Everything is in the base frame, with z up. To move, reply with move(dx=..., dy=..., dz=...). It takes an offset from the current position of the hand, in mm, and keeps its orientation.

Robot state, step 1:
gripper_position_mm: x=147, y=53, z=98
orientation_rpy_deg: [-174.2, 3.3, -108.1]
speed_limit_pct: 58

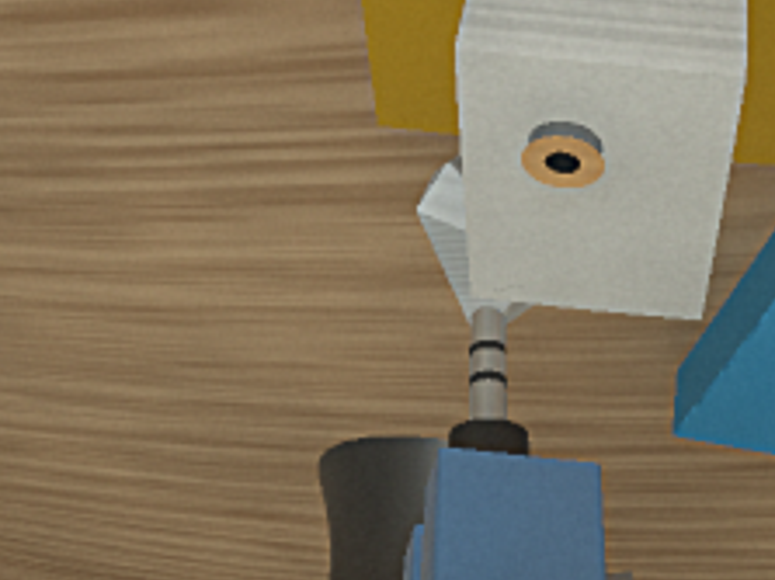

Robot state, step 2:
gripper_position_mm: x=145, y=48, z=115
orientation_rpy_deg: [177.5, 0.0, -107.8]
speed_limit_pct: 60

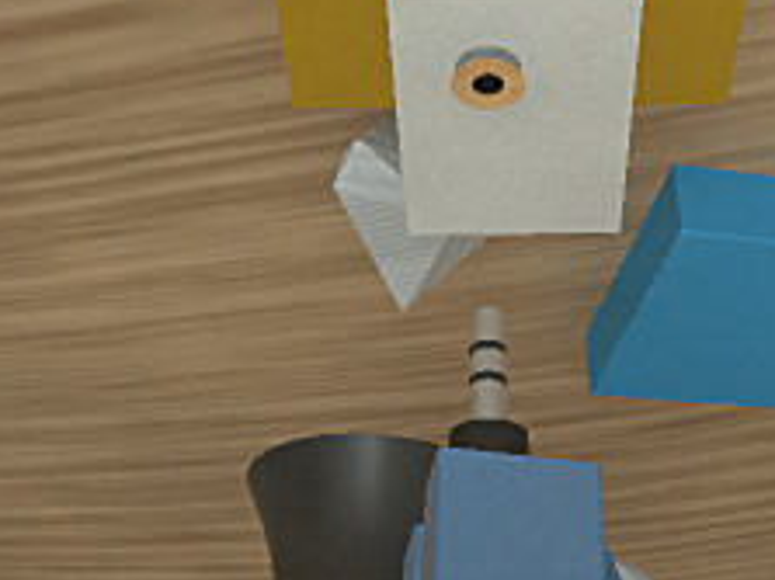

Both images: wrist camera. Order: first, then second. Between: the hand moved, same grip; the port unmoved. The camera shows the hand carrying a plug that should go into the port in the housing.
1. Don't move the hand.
move(dx=0, dy=0, dz=0)
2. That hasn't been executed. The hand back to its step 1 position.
move(dx=2, dy=5, dz=-17)
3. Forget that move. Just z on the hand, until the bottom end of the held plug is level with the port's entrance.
move(dx=0, dy=0, dz=-31)
